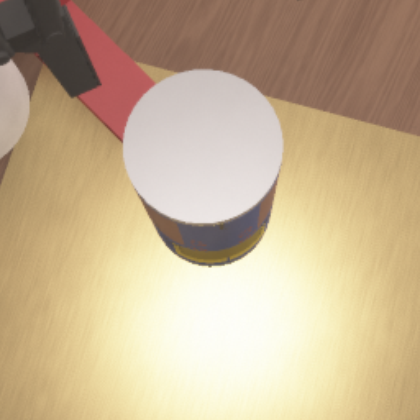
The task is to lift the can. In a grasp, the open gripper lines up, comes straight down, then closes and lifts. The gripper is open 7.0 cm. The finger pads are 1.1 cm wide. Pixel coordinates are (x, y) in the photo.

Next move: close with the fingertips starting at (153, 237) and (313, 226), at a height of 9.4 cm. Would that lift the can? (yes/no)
no
